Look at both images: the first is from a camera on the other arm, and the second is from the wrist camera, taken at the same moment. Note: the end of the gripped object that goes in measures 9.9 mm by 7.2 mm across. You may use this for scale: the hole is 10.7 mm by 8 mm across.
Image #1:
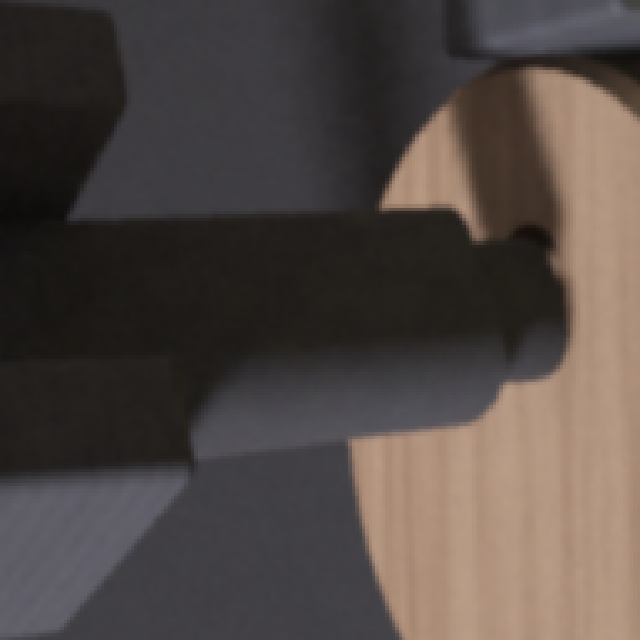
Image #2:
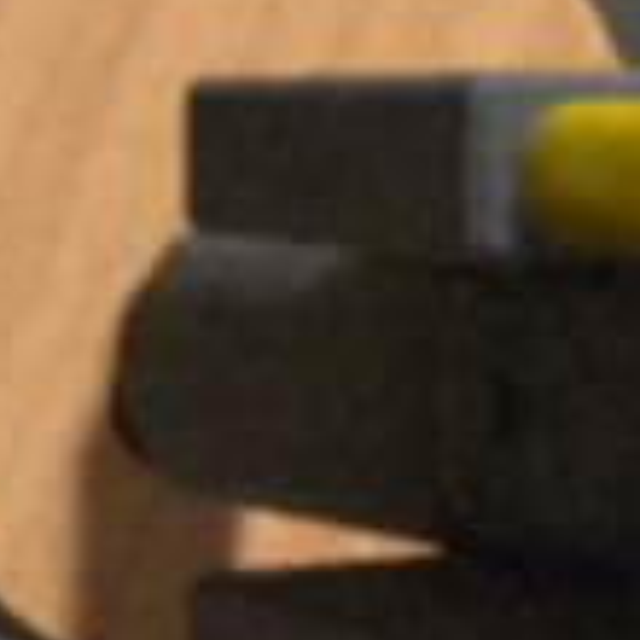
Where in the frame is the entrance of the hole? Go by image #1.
(529, 300)
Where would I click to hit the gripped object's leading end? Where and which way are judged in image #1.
(535, 308)
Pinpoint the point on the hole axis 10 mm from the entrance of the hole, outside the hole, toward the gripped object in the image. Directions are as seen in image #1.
(403, 302)
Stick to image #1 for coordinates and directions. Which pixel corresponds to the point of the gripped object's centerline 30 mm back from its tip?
(97, 343)
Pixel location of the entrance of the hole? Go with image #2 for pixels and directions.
(187, 375)
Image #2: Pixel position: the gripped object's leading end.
(175, 357)
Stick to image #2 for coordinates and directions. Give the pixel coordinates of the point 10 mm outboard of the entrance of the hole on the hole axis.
(261, 391)
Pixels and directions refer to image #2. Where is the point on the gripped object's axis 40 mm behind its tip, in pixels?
(599, 402)
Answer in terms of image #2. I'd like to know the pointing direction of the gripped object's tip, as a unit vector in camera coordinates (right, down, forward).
[-0.47, 0.01, 0.88]
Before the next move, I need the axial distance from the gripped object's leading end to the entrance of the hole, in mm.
0 mm
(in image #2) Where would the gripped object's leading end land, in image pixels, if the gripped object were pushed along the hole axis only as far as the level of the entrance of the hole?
(172, 356)
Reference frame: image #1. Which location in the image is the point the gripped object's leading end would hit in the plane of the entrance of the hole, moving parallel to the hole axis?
(540, 308)
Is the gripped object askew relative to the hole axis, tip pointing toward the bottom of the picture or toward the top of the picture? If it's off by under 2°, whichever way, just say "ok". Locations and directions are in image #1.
up
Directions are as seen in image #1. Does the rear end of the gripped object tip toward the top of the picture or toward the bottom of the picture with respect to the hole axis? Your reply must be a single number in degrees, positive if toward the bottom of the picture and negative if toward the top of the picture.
3
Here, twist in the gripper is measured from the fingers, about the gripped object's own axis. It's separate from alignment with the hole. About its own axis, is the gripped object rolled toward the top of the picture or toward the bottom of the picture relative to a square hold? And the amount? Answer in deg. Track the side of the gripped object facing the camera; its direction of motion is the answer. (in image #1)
down, 2°
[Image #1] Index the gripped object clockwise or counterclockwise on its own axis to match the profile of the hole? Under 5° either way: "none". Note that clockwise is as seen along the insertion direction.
clockwise
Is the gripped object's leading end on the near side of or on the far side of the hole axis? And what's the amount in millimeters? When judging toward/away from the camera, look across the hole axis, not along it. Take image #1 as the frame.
near side, 1 mm
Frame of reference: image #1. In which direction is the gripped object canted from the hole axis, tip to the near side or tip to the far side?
near side
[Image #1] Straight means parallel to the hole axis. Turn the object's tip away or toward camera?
away
